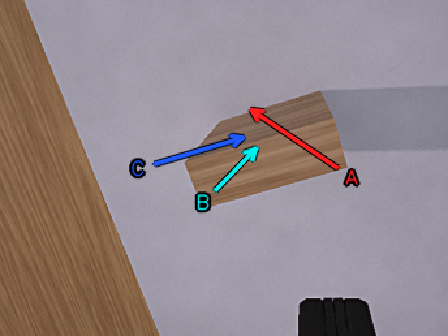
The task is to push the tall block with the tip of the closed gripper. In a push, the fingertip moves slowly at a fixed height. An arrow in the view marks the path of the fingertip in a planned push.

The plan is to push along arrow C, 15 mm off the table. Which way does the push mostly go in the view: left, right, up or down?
right

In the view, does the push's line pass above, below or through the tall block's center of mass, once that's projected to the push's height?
Through it

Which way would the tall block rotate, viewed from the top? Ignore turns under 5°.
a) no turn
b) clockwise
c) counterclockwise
a
